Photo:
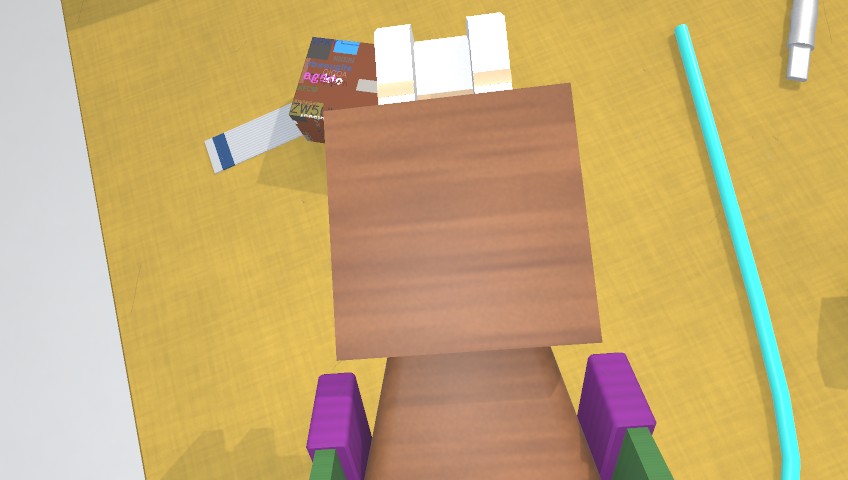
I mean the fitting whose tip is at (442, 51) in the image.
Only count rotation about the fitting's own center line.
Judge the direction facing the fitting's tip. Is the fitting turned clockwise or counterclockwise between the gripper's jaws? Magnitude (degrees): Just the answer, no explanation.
clockwise, 3°

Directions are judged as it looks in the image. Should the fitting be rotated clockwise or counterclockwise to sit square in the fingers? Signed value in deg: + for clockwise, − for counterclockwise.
3

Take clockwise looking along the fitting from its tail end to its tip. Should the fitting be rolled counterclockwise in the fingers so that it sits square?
no

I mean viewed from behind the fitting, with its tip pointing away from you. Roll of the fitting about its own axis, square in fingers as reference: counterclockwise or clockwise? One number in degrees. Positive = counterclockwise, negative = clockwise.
3
